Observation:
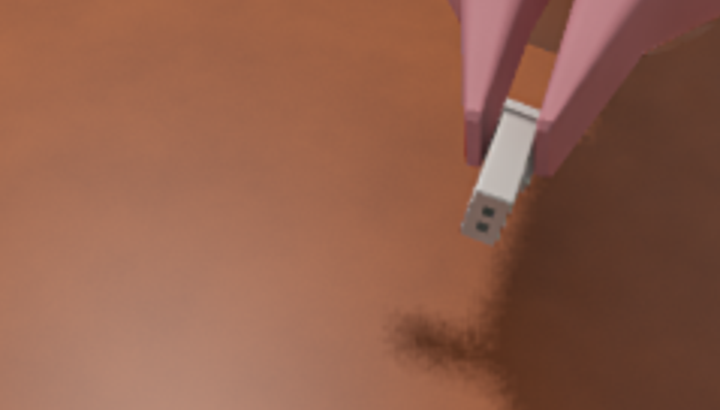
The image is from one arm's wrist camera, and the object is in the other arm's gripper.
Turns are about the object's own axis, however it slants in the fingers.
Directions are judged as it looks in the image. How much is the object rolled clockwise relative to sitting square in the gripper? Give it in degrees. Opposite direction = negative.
17
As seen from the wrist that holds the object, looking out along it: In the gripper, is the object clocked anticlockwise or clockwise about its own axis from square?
anticlockwise
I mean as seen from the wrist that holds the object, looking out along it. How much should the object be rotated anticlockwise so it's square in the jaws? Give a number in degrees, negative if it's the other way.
-17
